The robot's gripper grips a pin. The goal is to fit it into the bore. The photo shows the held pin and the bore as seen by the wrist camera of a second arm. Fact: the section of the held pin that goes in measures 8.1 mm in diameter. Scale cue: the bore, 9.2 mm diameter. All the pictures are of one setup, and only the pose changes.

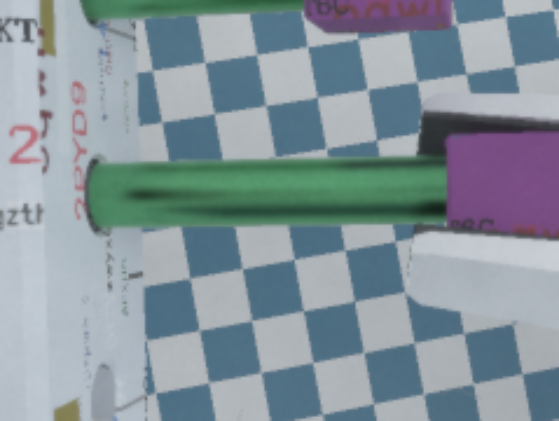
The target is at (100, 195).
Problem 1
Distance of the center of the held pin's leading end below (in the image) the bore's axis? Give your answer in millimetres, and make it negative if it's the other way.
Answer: 0.0
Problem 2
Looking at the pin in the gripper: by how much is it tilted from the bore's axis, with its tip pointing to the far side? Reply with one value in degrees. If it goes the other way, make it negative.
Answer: 0
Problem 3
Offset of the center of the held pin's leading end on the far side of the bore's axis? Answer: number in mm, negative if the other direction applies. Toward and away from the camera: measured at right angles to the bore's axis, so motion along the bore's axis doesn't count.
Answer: 0.0
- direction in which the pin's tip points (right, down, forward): [-0.99, 0.01, 0.16]

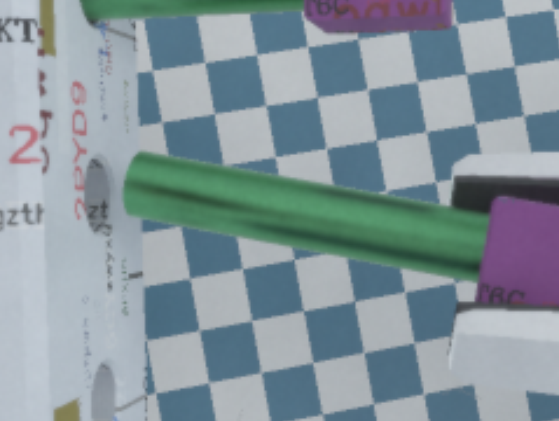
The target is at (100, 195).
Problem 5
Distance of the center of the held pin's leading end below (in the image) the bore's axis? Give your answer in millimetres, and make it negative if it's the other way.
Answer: -1.3
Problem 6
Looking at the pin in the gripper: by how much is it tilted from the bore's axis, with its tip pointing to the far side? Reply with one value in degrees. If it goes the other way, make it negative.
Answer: 3
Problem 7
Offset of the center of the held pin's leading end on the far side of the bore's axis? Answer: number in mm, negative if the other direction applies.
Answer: -1.8
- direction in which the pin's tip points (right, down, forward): [-0.96, -0.18, 0.20]

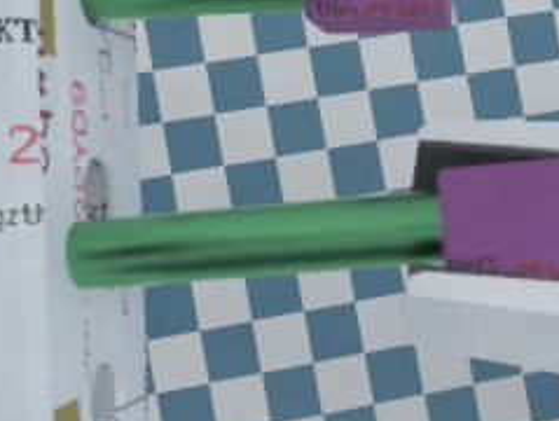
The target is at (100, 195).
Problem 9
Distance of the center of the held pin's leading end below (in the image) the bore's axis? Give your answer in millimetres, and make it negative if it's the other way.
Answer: 7.1
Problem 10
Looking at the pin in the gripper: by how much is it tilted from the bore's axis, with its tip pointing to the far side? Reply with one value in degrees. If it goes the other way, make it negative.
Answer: 1
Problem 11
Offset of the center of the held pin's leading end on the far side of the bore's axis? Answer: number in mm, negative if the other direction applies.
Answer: -7.4
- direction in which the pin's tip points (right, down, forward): [-0.98, 0.08, 0.18]

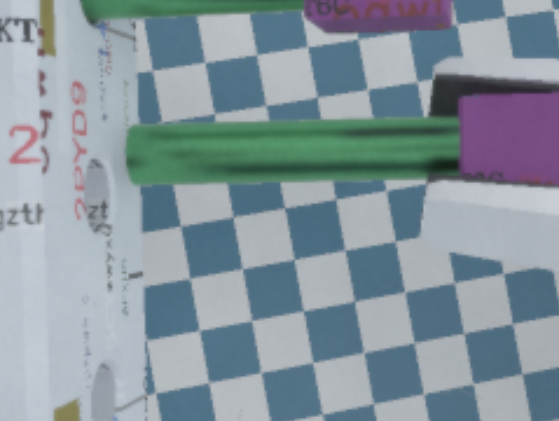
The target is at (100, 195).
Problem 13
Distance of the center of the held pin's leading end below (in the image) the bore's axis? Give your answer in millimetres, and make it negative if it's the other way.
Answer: -5.1
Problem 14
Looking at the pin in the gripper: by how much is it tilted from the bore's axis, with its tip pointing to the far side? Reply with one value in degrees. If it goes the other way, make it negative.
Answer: -3
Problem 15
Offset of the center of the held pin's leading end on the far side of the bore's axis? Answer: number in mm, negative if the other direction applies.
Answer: 11.1
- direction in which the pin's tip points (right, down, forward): [-0.99, 0.01, 0.11]
